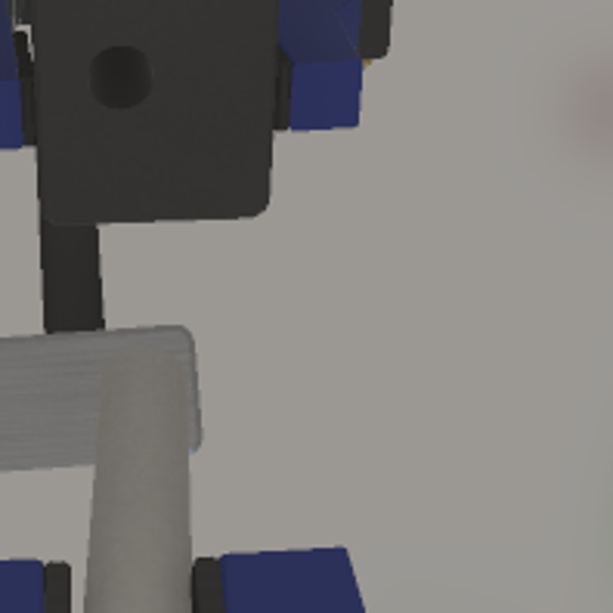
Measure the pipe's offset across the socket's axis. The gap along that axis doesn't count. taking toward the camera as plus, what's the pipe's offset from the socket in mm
-11.5 mm
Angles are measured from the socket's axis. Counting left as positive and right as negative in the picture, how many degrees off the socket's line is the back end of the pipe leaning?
4.4°
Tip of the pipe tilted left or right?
Right
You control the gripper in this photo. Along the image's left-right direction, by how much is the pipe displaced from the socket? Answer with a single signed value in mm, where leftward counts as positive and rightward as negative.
+1.9 mm
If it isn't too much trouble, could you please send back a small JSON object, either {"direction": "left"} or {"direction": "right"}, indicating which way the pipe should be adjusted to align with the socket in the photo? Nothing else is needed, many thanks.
{"direction": "right"}
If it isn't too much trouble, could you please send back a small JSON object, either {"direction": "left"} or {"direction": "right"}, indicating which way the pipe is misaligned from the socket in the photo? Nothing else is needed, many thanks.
{"direction": "left"}
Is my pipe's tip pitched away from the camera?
Yes.
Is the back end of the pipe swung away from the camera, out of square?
No
